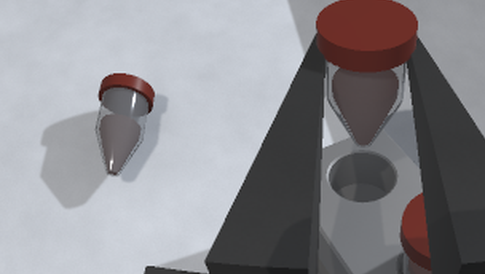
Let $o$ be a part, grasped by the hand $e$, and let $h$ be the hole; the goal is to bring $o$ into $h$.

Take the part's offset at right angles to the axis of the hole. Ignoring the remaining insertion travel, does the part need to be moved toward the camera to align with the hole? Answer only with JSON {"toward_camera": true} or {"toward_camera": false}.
{"toward_camera": false}
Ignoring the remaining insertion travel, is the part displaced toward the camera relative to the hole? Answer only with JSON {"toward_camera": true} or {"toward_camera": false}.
{"toward_camera": true}
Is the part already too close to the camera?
Yes
